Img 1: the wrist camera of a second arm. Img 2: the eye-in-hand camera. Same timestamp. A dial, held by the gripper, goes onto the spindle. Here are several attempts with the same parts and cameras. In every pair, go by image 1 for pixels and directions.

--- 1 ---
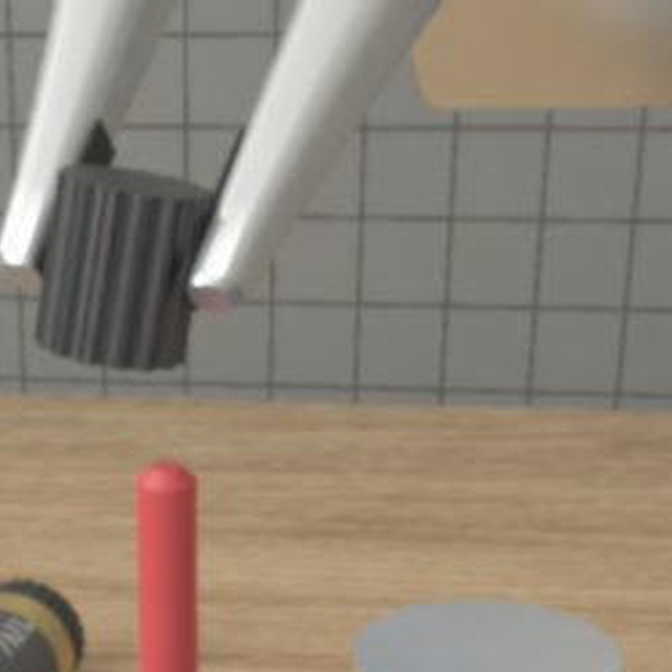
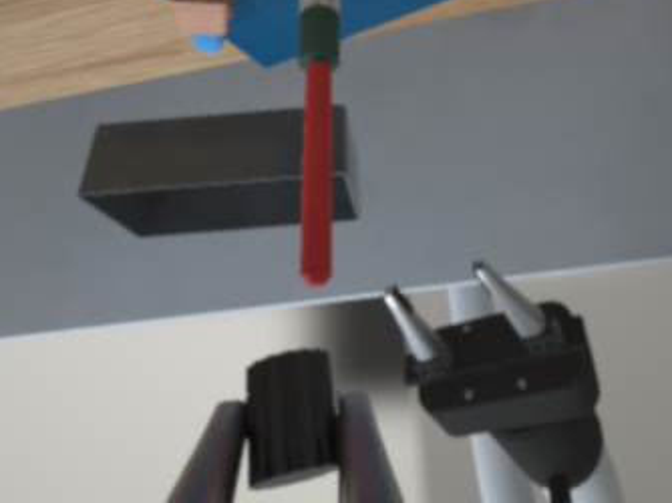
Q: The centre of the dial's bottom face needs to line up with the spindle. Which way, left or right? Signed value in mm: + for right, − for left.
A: +7

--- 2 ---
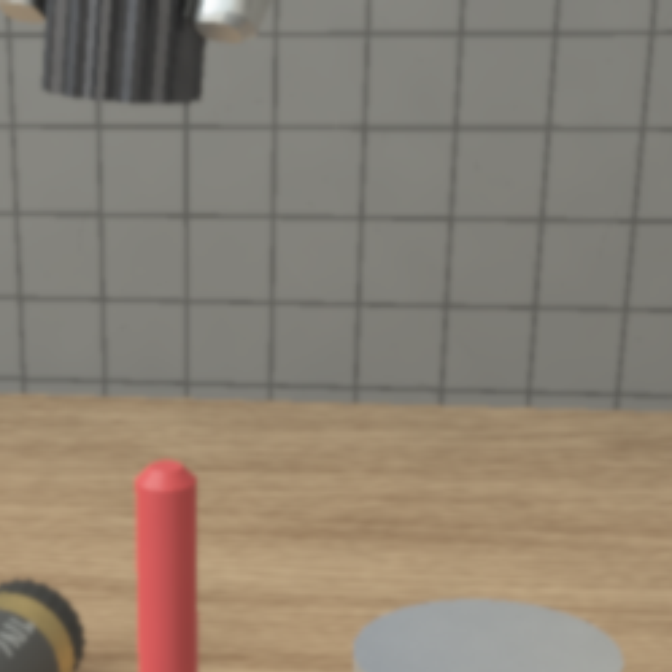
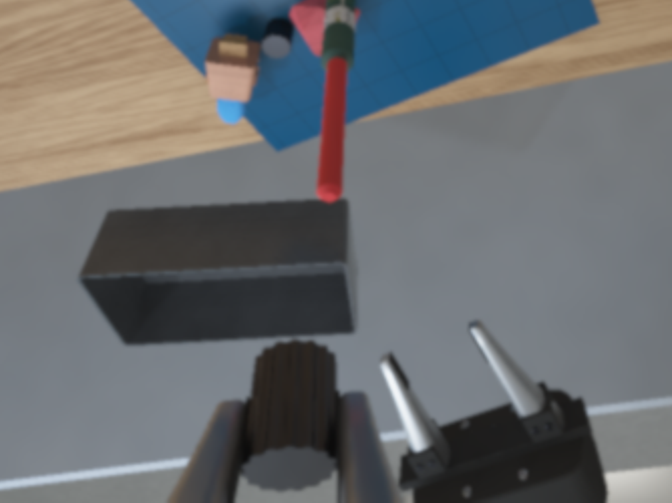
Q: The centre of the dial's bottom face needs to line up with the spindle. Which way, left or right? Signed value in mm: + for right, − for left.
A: +5

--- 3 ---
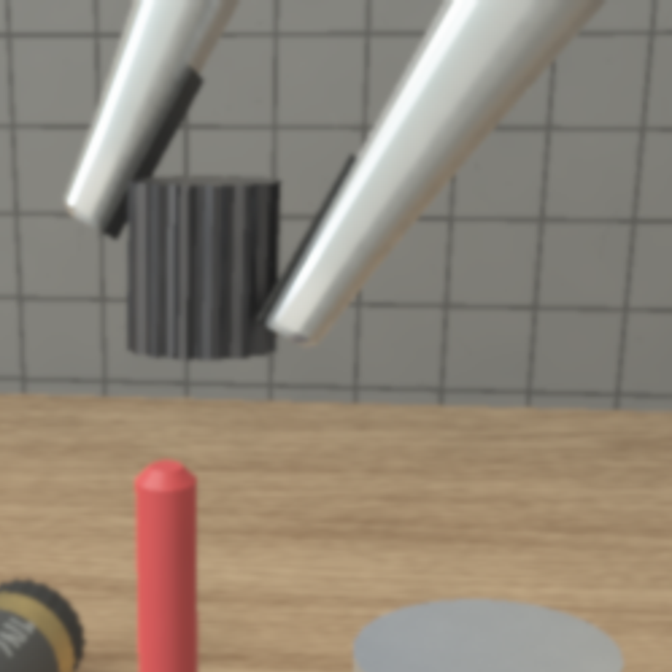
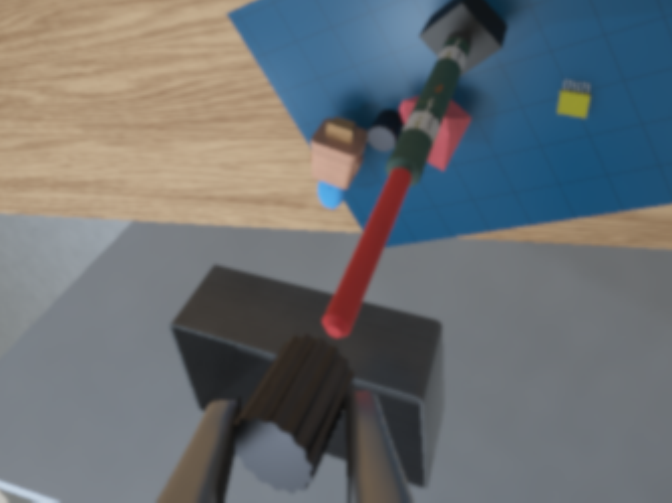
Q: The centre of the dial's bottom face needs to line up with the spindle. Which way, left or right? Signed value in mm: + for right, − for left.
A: -5

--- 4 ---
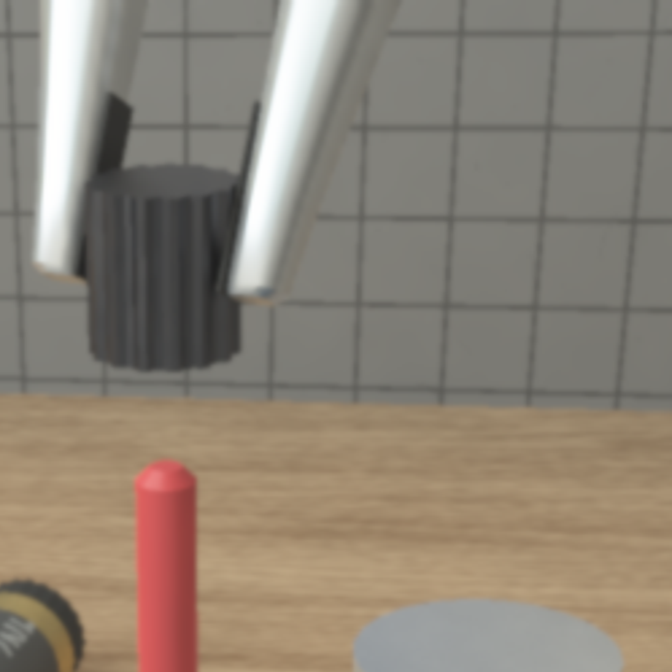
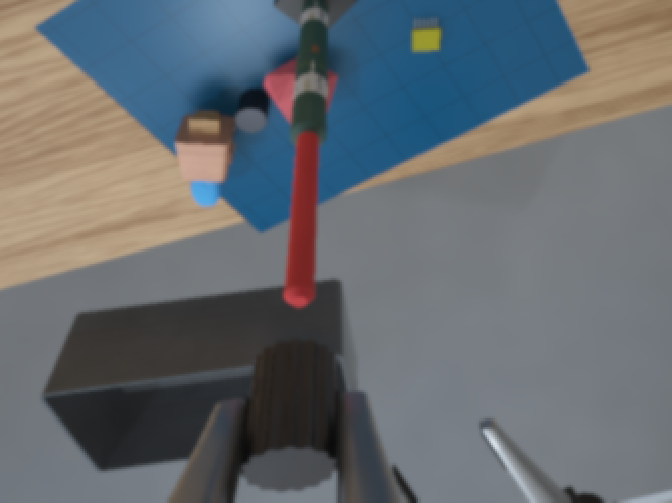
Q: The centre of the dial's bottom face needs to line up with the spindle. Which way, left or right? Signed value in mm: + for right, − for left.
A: 0
